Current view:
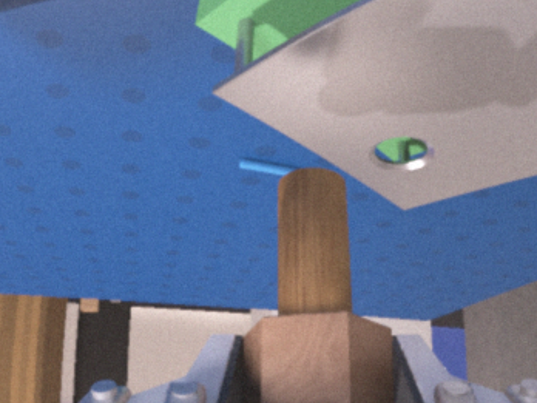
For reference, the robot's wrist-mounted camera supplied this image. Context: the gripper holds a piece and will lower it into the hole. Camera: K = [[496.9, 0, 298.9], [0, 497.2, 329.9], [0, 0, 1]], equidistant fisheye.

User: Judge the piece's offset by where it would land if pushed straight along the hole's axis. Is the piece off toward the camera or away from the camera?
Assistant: toward the camera
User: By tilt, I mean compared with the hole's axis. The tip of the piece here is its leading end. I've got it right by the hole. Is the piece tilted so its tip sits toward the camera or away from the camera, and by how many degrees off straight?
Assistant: Tip away from the camera, 4°
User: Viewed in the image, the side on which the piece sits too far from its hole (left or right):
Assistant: Left
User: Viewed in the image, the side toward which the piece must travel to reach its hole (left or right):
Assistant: Right
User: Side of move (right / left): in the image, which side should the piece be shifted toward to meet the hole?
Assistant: Right
